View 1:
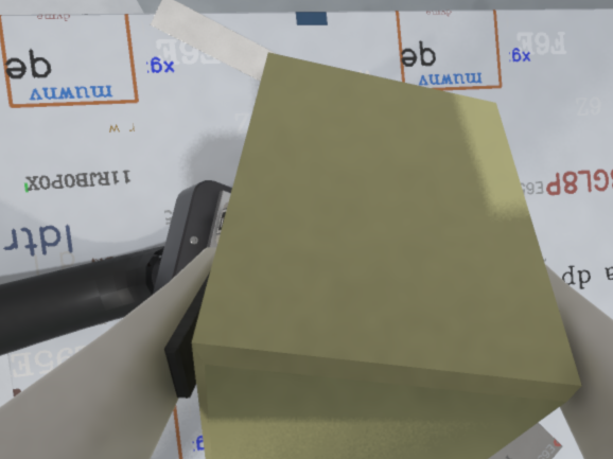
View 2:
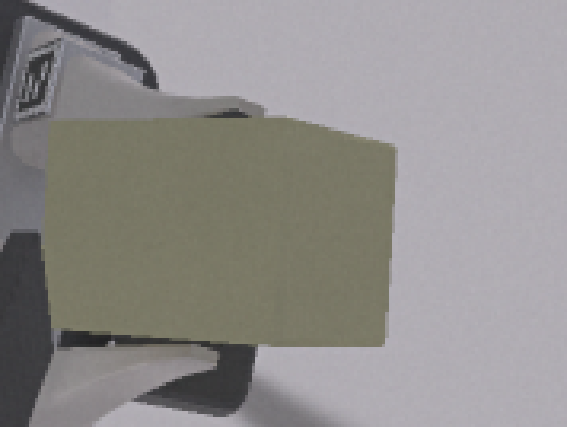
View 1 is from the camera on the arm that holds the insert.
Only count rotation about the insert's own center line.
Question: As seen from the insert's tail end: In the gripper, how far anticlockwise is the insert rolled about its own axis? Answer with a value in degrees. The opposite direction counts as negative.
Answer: -13.1
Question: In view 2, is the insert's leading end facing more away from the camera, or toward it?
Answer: Toward
